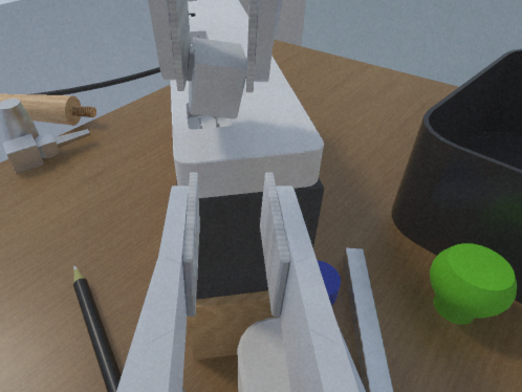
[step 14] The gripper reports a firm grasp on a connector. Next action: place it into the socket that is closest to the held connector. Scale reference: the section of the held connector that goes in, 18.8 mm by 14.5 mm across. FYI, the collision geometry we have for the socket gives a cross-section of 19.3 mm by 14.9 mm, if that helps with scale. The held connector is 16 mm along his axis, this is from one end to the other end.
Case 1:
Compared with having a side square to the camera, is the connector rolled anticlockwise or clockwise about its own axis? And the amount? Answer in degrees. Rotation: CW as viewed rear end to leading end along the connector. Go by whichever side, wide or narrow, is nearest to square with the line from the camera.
Anticlockwise, 8.2 degrees

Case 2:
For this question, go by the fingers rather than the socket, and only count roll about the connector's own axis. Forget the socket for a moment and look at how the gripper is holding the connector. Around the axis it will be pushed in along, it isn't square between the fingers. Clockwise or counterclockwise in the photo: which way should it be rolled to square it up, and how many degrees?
clockwise, 8.7 degrees

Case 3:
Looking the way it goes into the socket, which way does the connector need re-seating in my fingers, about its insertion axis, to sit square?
Clockwise

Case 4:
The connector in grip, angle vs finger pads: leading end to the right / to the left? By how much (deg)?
Left, 9.9 degrees

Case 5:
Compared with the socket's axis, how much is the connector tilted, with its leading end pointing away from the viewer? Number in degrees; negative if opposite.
-0.7

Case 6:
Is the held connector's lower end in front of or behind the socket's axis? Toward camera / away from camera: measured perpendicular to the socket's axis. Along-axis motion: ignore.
In front

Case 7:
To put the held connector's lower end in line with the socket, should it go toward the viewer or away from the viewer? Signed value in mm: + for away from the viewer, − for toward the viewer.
11.4

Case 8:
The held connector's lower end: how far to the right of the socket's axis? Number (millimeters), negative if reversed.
1.4

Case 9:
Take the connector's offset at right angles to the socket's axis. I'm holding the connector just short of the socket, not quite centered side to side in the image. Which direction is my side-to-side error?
Rightward.

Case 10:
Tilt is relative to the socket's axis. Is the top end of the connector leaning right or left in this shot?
Right.

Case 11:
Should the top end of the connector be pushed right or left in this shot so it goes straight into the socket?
Left.

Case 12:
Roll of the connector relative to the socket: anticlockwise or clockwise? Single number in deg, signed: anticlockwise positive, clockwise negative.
-2.1

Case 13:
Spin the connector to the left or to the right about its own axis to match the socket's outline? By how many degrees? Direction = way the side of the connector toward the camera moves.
Right, 2.1 degrees

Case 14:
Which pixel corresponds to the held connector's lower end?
(211, 102)

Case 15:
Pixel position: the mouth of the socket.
(208, 113)

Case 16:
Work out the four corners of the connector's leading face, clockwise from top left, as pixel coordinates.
(187, 86), (231, 91), (237, 119), (189, 114)

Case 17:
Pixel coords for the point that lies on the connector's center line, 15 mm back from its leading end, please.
(219, 55)

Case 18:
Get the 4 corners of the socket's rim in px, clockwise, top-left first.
(185, 102), (225, 99), (232, 125), (188, 130)

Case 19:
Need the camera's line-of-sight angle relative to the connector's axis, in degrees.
63.7 degrees

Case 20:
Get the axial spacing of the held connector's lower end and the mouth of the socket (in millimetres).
10.3 mm

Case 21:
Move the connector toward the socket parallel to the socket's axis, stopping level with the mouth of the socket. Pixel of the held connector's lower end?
(213, 130)

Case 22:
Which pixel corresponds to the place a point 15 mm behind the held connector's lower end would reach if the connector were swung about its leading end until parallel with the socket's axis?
(208, 55)
